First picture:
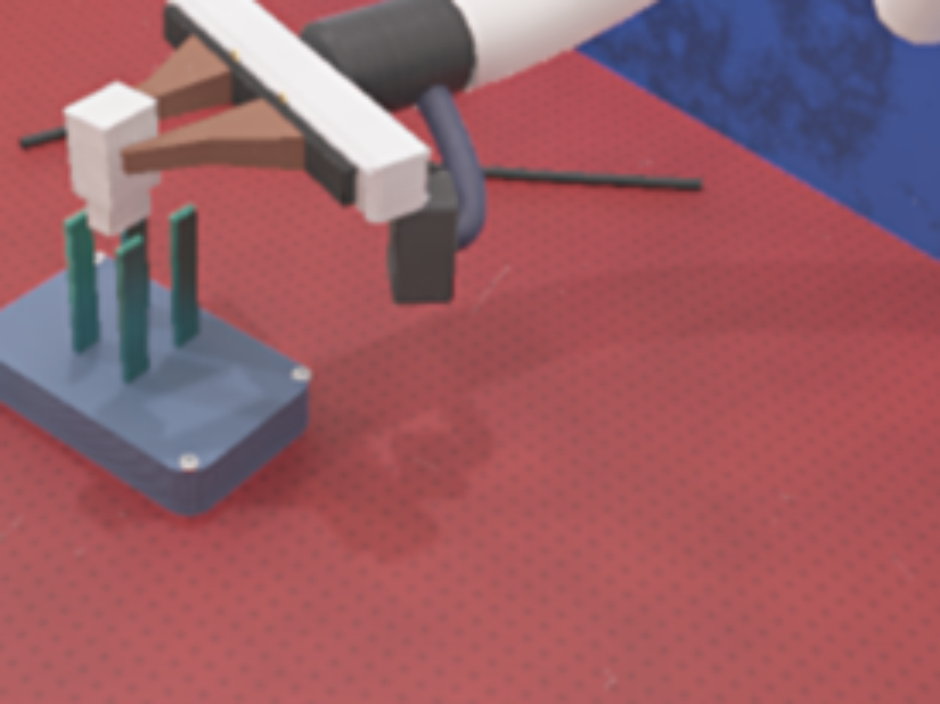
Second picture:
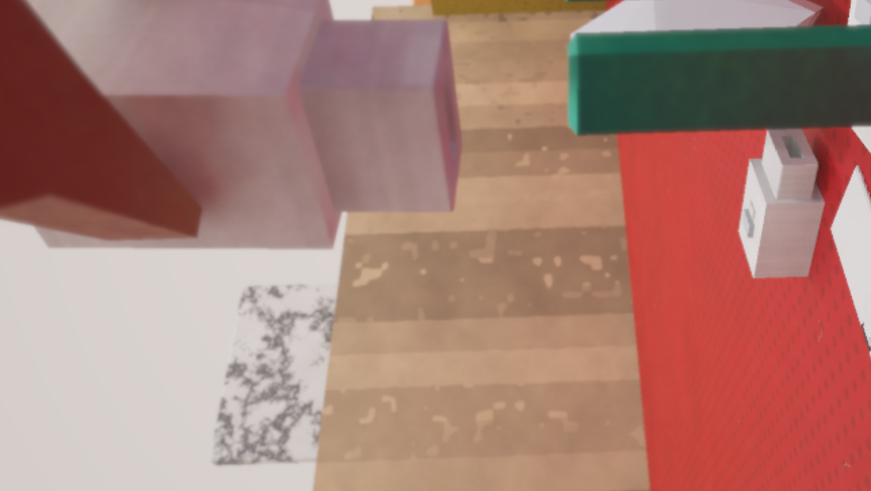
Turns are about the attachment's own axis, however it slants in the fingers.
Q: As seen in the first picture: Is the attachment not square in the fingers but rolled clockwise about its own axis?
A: No
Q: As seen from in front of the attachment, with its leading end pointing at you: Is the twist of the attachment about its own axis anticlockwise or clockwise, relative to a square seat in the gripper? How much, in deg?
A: 17° clockwise
